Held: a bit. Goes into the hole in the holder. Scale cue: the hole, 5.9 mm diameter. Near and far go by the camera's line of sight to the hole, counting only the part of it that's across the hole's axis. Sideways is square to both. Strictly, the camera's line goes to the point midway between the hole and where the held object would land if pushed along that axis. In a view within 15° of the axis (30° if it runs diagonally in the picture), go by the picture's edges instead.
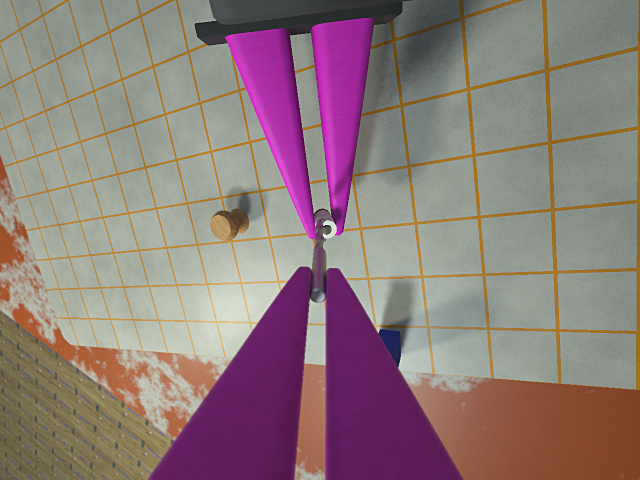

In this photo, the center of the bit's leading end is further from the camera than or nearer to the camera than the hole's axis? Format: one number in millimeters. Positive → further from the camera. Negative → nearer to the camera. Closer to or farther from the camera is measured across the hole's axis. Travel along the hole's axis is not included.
-8
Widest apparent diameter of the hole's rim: 10 px
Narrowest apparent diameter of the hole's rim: 9 px
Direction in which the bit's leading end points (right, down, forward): [0.03, -0.36, 0.93]
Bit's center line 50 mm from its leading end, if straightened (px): (336, 262)
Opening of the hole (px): (327, 229)
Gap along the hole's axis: 5 mm
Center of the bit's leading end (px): (321, 221)
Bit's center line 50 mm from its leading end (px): (319, 261)

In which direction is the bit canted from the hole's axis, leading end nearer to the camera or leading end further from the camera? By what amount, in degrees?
Further, 3.3°

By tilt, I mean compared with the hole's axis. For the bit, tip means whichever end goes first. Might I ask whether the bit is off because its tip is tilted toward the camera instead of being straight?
No

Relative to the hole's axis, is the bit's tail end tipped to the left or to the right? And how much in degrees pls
Left, 7.5°

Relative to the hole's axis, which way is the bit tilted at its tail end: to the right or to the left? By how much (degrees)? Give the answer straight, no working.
Left, 7.5°
